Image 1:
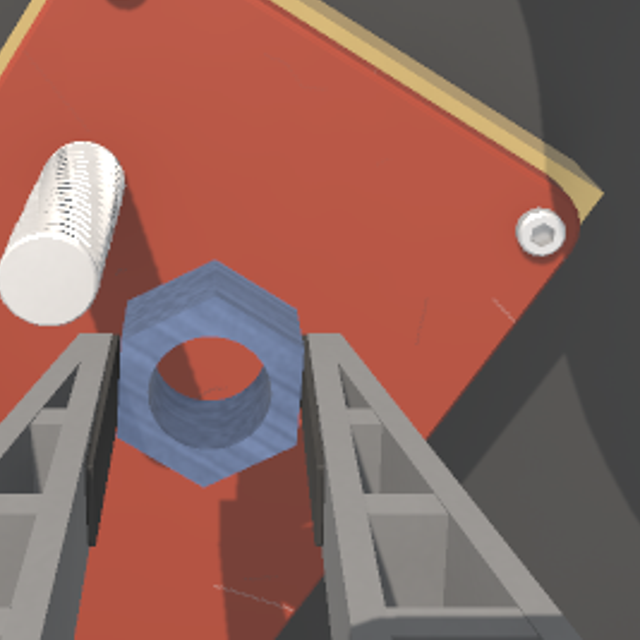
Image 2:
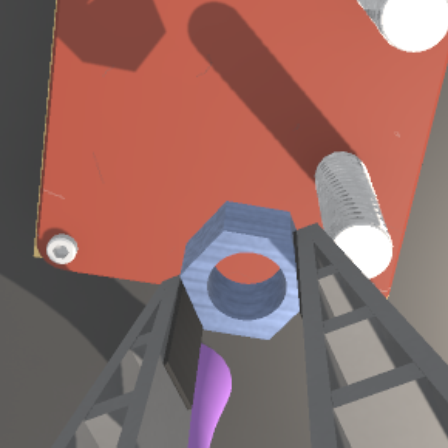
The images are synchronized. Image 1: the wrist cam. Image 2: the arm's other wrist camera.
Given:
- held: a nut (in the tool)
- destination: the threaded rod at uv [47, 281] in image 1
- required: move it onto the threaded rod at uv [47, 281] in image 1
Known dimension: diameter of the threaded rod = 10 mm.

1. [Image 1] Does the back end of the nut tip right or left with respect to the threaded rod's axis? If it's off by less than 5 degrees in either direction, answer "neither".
neither

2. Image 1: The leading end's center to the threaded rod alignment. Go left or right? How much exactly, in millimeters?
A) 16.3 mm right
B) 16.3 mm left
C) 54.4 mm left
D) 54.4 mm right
B

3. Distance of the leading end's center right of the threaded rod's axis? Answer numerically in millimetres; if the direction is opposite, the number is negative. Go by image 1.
16.3

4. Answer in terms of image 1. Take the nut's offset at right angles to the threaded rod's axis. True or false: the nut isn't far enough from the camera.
False

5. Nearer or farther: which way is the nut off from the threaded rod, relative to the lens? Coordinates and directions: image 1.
Farther
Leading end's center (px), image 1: [209, 348]
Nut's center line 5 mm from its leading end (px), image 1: [209, 374]
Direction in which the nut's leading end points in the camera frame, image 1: [-0.02, -0.21, 0.98]
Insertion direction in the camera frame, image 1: [-0.01, -0.24, 0.97]
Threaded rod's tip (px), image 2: [360, 252]
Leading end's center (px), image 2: [248, 252]
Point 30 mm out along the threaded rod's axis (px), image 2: [398, 398]
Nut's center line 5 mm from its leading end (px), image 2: [247, 272]
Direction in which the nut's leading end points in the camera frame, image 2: [0.00, -0.32, 0.95]
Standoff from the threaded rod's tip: 0.5 mm
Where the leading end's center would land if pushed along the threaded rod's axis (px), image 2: [248, 250]
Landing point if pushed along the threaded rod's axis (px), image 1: [209, 346]
